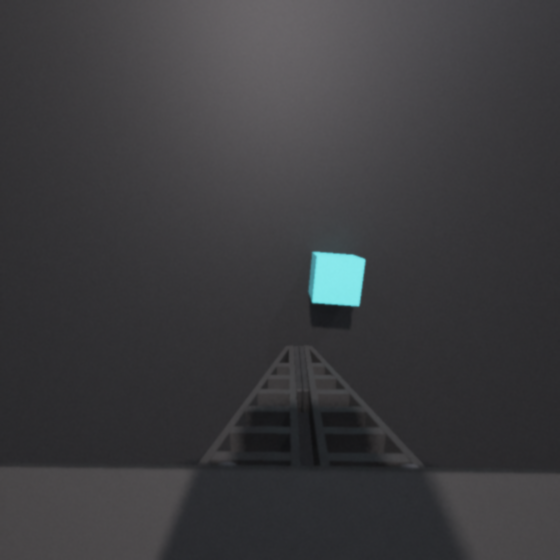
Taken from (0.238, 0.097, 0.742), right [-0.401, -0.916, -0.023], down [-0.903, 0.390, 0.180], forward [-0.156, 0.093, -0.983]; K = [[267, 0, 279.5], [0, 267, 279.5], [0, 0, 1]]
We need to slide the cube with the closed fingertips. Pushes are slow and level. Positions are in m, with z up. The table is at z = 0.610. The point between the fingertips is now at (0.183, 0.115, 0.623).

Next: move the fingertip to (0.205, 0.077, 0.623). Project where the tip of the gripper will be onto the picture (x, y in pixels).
(356, 281)

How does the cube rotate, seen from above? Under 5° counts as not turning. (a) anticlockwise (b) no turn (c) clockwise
a
